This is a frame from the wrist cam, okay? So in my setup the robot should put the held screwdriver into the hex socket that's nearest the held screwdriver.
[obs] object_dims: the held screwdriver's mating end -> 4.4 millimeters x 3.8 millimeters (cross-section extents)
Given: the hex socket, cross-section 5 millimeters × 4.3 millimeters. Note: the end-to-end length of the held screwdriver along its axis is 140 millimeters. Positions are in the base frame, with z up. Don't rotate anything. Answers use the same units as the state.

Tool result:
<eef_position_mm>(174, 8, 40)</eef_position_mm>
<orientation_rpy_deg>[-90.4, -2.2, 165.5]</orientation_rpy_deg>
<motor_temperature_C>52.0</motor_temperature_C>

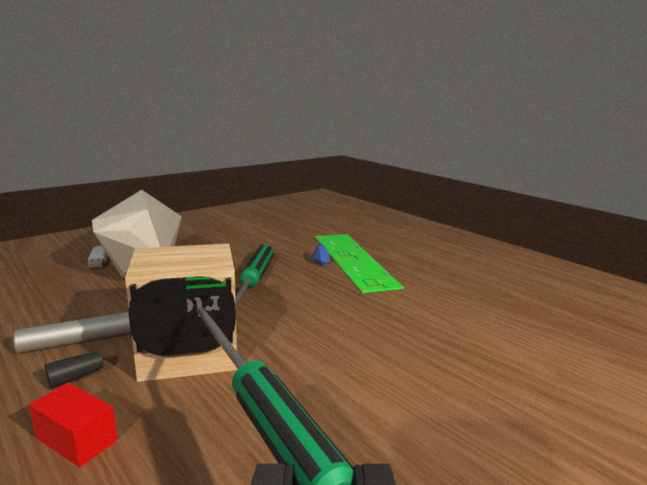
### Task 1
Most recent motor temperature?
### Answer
52.0 C
